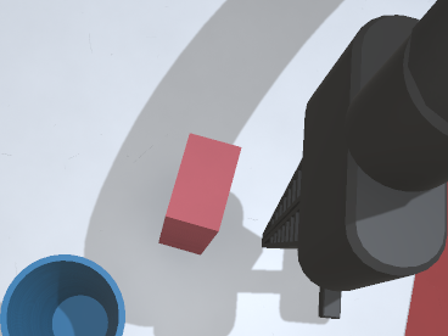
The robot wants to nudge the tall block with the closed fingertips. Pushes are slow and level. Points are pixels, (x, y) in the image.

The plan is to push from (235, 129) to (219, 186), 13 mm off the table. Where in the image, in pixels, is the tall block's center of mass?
(195, 200)

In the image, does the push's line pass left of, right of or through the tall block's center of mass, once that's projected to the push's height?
Right of it

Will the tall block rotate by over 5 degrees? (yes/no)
yes
